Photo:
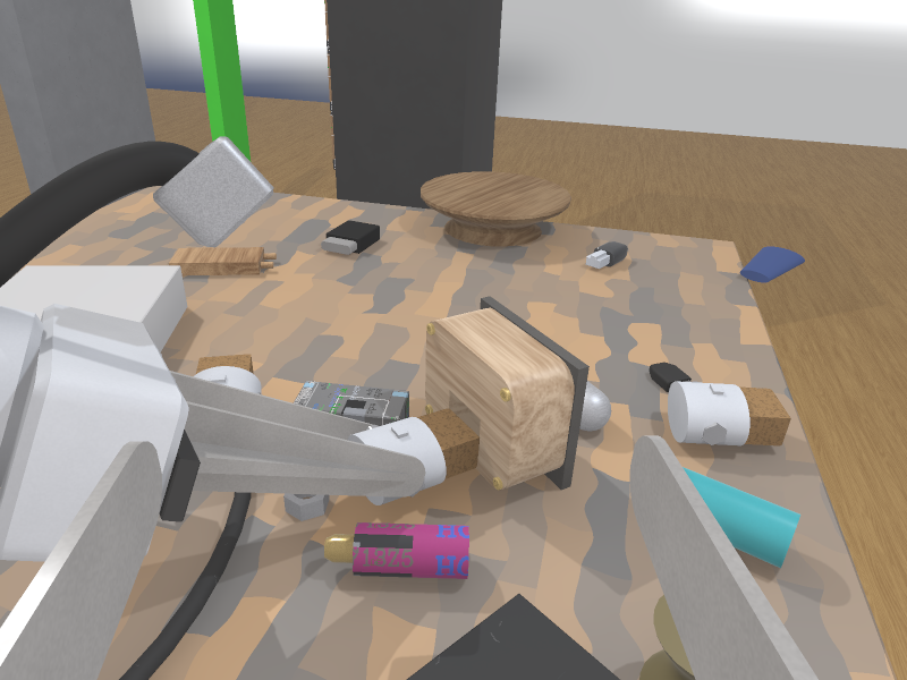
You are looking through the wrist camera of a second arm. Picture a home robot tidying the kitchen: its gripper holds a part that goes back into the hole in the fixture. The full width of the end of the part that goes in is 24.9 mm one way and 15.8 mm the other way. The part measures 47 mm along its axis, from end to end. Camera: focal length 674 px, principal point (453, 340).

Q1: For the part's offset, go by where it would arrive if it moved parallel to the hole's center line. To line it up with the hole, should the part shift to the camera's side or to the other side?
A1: the camera's side
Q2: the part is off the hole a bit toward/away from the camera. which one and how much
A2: away, 3.5 mm
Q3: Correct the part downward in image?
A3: No
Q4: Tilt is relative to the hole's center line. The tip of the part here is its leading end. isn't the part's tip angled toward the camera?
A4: no
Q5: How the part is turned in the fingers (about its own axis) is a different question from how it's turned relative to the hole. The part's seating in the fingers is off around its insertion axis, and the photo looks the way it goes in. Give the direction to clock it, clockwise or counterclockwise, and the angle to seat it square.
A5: counterclockwise, 14°
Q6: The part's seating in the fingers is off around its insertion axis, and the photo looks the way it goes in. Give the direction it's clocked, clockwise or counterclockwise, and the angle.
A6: clockwise, 14°
